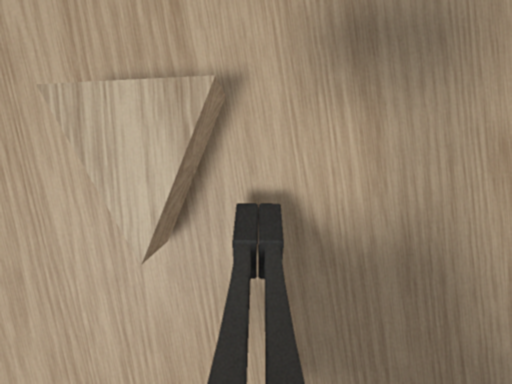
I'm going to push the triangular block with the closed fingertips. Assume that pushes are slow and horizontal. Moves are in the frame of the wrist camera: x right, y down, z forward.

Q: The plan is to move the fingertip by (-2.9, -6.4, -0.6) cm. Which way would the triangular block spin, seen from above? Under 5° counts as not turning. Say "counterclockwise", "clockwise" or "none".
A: counterclockwise

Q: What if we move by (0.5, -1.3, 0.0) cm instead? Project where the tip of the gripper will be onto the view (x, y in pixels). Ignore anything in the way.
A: (272, 187)

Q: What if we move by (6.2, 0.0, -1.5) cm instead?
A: (442, 226)

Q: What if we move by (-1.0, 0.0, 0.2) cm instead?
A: (233, 221)

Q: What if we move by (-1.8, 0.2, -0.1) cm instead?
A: (211, 226)

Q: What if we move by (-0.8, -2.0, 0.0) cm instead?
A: (238, 170)
